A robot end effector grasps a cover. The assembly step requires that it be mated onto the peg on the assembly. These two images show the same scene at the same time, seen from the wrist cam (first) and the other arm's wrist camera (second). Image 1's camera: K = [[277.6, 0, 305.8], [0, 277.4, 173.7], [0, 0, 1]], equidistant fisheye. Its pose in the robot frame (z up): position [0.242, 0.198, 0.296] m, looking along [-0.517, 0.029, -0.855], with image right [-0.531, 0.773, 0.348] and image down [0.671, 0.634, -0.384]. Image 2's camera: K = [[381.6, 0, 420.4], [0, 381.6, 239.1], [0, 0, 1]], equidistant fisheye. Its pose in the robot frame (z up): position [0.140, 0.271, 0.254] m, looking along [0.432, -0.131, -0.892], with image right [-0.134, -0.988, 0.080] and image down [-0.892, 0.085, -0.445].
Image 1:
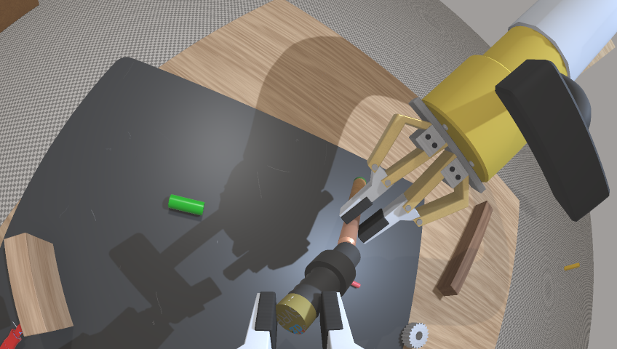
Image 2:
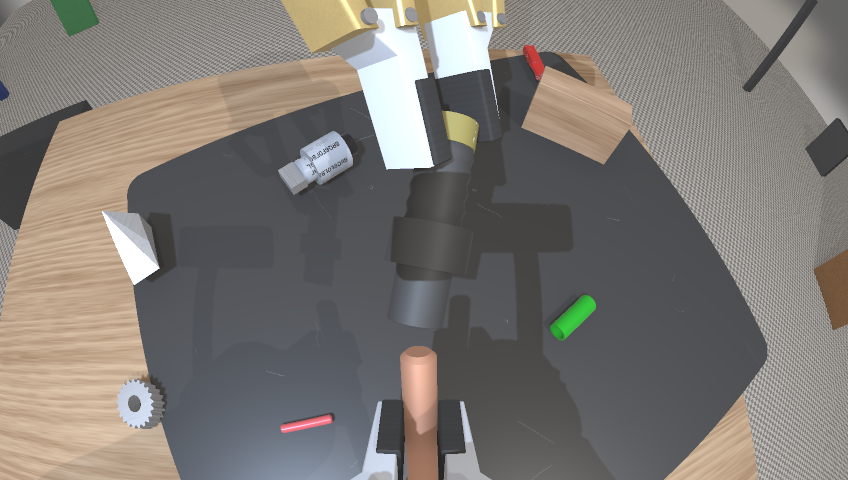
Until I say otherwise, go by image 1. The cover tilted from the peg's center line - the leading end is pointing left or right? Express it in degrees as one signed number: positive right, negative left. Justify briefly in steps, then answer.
Leading end at [347, 254]
50 mm back along its center line: [309, 297]
If it were straight, that would be at [336, 304]
The difference has a component of 27.6 px left
At about 1.87 px/mm, that's 27.6 / 1.87 = 14.8 mm
Its tail end leans asin(14.8 / 50) = 17° that way, so its leading end points right
Answer: 17

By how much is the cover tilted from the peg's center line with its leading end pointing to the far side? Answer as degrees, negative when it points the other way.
-2

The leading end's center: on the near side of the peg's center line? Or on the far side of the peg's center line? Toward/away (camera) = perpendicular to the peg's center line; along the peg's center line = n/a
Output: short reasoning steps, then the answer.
Image 1: leading end at [347, 254], peg at [346, 245]
Image 2: leading end at [414, 322], peg at [418, 351]
Let g be the gap along the axis, d the offset away from image 1's camera, and s the offset to the right in image 1
s ≈ 2.4 mm
In image 1 it looks 5.3 mm out along the axis: 0.53 g + 0.85 d - 0.01 s = 5.3
In image 2 it looks 9.9 mm out along the axis: 0.89 g + 0.36 d - 0.28 s = 9.9
Solving: g = 12.5 mm, d = -1.5 mm
Answer: near side
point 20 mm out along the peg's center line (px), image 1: [342, 261]
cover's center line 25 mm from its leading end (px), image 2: [428, 248]
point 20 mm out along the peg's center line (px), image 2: [416, 298]
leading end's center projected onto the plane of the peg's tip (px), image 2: [415, 354]
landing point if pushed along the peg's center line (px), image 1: [349, 244]

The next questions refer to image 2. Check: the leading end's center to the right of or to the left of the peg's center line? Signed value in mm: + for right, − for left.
-0.9

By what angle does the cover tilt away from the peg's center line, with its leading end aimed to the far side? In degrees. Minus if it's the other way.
-12

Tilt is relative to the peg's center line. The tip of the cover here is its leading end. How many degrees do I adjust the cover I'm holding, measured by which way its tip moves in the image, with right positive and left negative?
12°

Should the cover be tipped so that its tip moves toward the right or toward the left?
Its tip should move toward the right.
